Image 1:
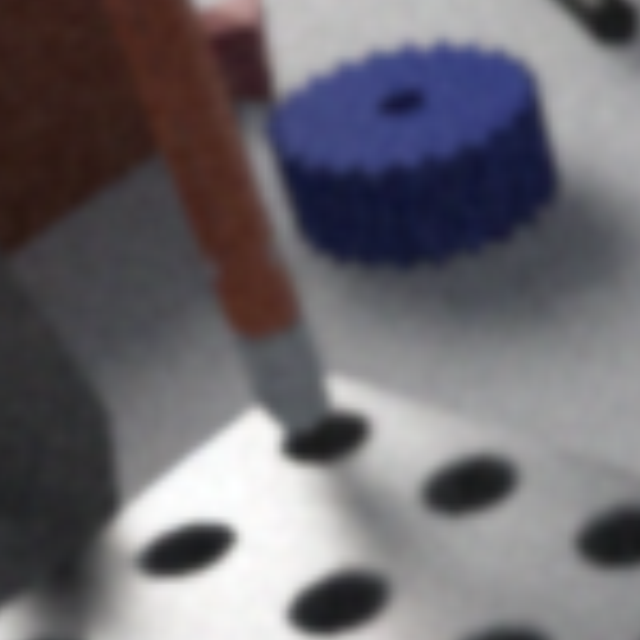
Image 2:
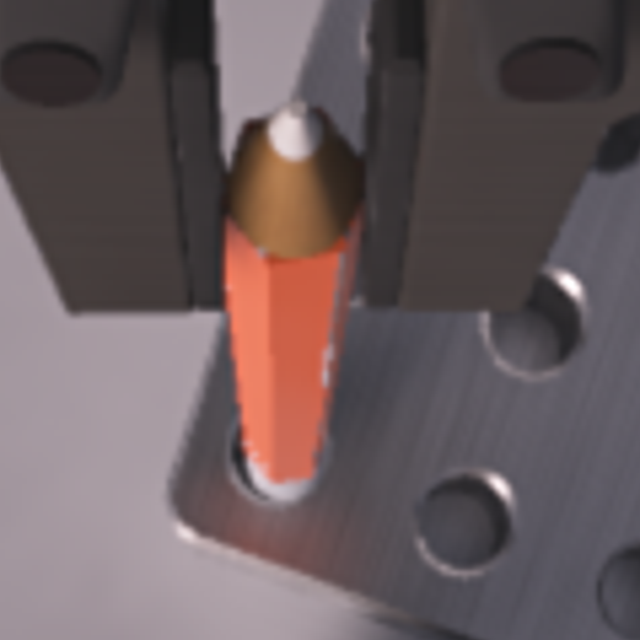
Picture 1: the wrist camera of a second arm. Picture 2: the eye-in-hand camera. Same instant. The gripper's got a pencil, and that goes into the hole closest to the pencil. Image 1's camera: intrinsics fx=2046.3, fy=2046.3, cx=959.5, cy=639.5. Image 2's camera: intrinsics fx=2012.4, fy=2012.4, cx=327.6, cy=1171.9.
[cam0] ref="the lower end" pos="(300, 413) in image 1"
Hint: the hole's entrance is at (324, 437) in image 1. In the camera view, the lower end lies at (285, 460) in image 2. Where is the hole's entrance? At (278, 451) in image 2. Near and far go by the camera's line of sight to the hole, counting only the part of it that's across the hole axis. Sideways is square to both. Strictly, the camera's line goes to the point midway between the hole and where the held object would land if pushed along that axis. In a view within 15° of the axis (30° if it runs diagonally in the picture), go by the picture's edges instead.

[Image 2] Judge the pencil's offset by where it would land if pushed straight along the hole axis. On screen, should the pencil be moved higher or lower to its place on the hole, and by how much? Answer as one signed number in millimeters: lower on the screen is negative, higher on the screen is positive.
+2 mm
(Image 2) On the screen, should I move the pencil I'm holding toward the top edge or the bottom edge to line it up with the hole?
top
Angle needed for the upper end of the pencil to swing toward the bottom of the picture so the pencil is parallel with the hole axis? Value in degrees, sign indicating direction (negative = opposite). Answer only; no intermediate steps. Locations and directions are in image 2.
0.0
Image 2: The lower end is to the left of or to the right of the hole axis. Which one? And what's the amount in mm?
Right, 1 mm
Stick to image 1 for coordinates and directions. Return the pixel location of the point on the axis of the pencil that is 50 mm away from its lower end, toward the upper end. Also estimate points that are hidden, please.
(167, 49)
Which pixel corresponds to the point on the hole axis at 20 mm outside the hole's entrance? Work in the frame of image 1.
(278, 306)
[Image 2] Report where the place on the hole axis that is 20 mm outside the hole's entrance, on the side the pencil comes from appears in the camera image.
(278, 428)
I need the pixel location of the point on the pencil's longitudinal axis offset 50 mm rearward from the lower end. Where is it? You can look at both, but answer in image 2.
(287, 395)
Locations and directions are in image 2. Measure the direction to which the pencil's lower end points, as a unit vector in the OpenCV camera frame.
[-0.02, -0.22, 0.98]
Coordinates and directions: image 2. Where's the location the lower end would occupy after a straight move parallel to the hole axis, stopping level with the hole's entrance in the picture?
(285, 465)
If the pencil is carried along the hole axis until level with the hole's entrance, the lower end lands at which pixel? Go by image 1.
(310, 441)
